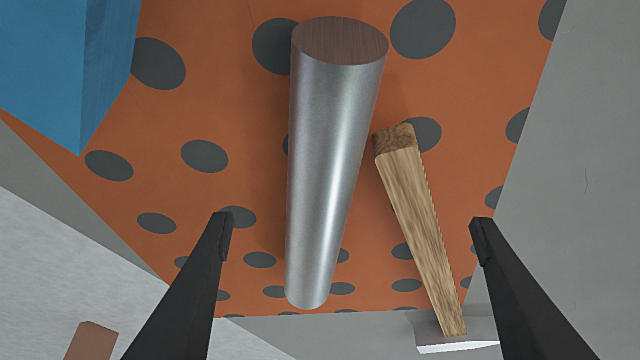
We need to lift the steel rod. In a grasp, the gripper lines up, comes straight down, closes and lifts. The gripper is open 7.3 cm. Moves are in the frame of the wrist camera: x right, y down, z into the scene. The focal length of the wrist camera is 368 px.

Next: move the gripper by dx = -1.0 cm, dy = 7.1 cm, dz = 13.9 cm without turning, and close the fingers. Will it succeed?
No.

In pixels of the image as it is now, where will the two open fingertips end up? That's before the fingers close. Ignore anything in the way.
(265, 299) and (372, 301)

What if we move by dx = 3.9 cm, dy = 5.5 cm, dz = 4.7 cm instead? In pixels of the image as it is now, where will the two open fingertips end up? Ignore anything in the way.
(347, 332) and (514, 335)

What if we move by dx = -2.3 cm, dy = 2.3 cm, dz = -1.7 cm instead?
(128, 309) and (408, 315)
